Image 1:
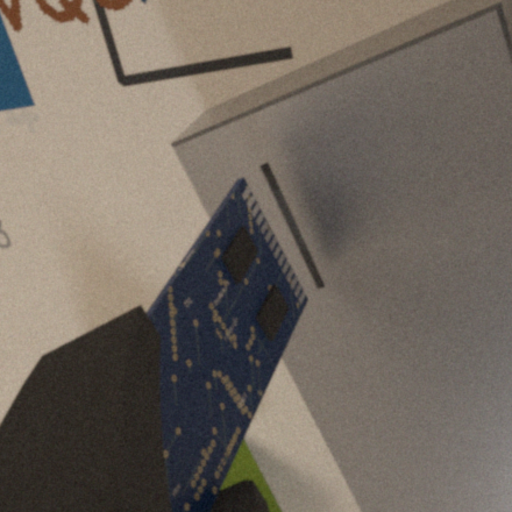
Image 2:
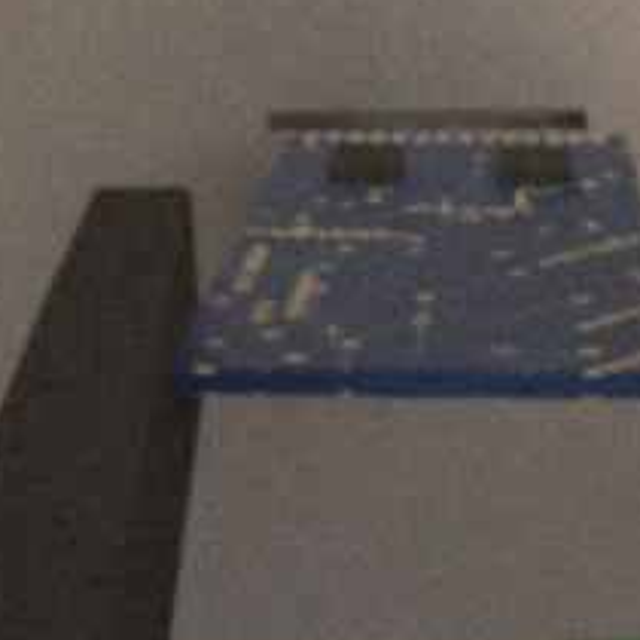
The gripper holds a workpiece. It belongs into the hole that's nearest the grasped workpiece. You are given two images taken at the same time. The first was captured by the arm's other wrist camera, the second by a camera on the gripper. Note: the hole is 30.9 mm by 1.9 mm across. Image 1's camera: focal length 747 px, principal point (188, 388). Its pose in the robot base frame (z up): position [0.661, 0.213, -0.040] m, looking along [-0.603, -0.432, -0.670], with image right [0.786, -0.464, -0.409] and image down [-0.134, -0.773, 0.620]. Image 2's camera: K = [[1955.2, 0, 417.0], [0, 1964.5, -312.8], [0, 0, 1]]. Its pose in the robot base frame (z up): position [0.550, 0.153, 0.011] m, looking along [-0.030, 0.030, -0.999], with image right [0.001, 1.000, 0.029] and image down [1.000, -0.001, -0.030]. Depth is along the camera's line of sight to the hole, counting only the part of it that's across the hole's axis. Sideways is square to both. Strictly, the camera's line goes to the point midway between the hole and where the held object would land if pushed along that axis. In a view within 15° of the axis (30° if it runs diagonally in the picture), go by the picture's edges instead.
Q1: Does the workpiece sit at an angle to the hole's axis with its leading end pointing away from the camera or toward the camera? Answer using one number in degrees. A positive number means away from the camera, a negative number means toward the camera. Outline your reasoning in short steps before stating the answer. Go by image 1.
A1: Leading end at (274, 241)
50 mm back along its center line: (181, 408)
If it were straight, that would be at (172, 392)
The difference has a component of 8.7 px away from the camera
At about 4.02 px/mm, that's 8.7 / 4.02 = 2.2 mm
Its tail end leans asin(2.2 / 50) = 3° that way, so its leading end points toward the camera
Answer: -3

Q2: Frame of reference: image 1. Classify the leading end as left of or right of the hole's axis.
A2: Left

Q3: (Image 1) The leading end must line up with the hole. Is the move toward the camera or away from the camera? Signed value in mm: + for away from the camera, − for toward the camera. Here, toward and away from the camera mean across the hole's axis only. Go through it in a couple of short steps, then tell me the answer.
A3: Leading end at (274, 241), hole at (293, 229)
Gap along the axis ≈ 9.8 mm
Pushed straight in, it lands at (289, 219)
Its miss has a component of 5.7 px toward the camera
Scale that way ≈ 3.99 px/mm
Offset = 5.7 / 3.99 = 1.4 mm
Answer: 1.4
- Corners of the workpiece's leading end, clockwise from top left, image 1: (237, 178), (244, 176), (308, 298), (302, 300)
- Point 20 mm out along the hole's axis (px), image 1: (262, 276)
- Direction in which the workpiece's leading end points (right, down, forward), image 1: [0.38, -0.67, 0.64]
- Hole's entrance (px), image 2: (428, 121)
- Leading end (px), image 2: (457, 142)
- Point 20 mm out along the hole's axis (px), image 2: (436, 165)
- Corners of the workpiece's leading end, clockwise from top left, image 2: (292, 132), (624, 134), (624, 152), (292, 150)
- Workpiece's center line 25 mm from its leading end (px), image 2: (451, 205)
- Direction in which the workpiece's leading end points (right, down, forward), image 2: [0.04, 0.03, 1.00]
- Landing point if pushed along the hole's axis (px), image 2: (452, 122)
